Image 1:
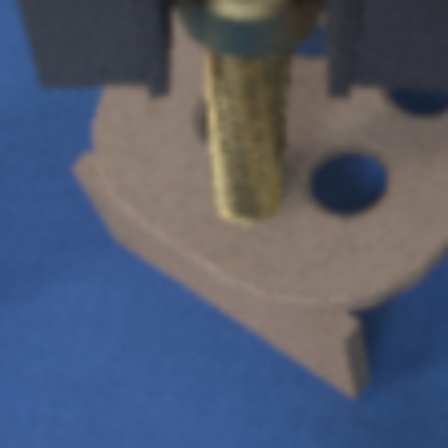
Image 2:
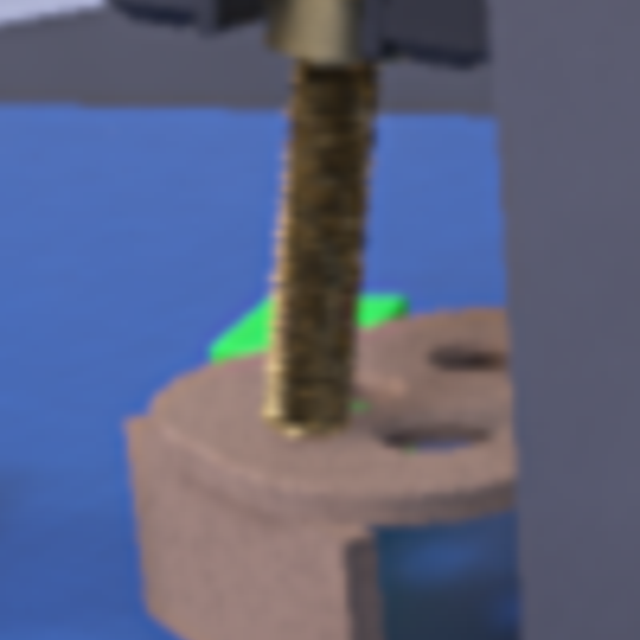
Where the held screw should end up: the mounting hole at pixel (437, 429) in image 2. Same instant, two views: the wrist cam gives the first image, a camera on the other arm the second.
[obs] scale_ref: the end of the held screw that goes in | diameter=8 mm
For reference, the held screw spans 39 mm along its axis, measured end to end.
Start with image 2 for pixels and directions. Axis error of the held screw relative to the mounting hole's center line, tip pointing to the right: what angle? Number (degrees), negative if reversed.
-9
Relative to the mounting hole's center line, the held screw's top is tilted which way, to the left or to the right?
Right
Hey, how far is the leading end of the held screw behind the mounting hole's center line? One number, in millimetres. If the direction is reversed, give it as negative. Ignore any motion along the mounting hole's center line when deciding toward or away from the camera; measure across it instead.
2
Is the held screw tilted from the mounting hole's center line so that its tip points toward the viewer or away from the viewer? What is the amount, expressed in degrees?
2° away
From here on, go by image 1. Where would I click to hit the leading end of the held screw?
(248, 195)
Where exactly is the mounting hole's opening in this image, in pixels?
(348, 174)
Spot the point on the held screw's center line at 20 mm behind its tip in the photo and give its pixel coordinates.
(249, 89)
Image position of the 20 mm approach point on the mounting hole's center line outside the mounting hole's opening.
(331, 71)
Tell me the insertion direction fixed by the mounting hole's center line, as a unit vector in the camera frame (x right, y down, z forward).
[0.17, 0.30, 0.94]
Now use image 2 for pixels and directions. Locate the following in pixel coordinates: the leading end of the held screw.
(306, 423)
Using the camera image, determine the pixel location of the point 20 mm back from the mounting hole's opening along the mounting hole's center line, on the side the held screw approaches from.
(422, 200)
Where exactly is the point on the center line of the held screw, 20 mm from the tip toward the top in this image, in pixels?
(325, 198)
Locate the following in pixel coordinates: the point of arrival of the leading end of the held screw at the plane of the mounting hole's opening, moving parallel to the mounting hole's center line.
(307, 431)
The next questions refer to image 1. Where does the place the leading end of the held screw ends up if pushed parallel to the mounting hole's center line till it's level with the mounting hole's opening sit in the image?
(249, 198)
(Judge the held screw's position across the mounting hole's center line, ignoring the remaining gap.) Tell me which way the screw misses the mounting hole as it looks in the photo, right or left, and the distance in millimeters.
Left, 11 millimeters
